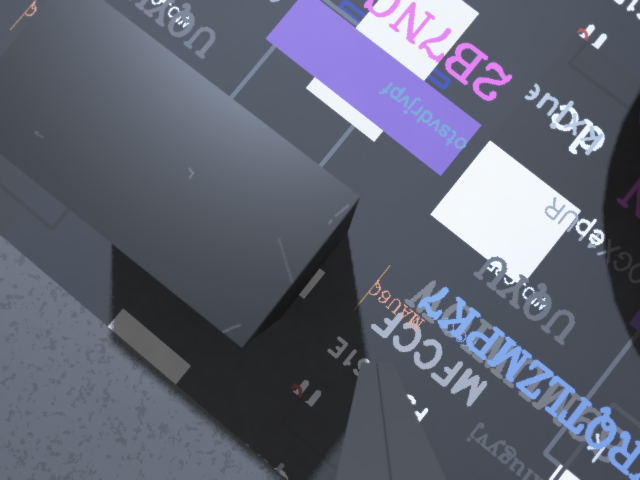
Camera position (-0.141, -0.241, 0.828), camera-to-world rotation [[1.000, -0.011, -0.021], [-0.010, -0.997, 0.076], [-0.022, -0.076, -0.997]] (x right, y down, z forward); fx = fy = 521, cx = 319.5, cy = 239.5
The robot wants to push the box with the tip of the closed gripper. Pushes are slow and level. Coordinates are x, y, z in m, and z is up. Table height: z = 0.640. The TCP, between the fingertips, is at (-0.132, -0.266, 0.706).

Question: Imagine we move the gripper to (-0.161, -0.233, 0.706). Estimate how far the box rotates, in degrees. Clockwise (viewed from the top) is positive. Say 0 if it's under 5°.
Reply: 0

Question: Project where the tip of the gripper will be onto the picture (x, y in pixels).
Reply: (246, 246)
